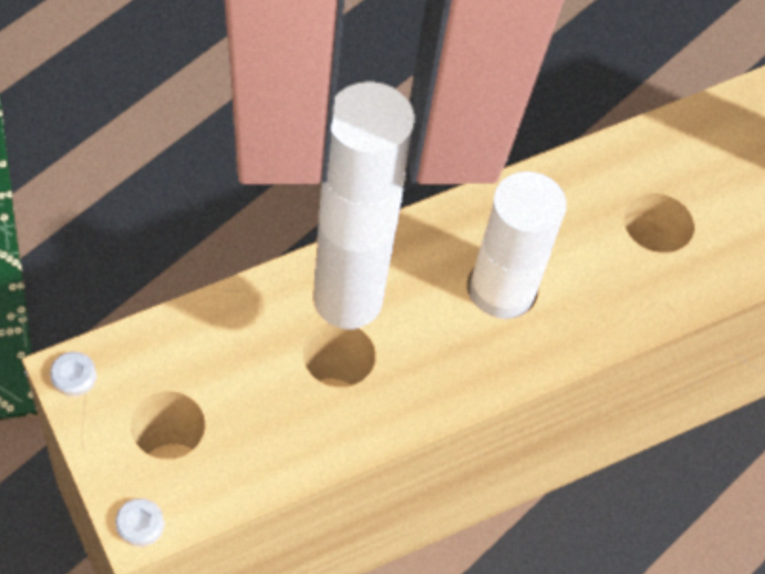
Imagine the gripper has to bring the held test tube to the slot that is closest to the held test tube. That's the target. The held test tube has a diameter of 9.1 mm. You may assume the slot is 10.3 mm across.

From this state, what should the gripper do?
It's lined up and straight, so guide it straight in.

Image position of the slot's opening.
[339, 354]

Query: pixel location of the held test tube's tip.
[346, 301]

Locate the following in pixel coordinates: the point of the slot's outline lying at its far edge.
[343, 322]

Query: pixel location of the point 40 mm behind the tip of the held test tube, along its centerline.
[370, 120]

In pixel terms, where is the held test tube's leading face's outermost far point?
[350, 274]

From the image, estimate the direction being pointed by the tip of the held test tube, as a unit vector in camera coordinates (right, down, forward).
[0.02, 0.48, 0.88]

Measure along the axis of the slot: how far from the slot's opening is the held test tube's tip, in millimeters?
15.0 mm

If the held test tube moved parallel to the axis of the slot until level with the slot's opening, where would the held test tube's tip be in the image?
[339, 353]
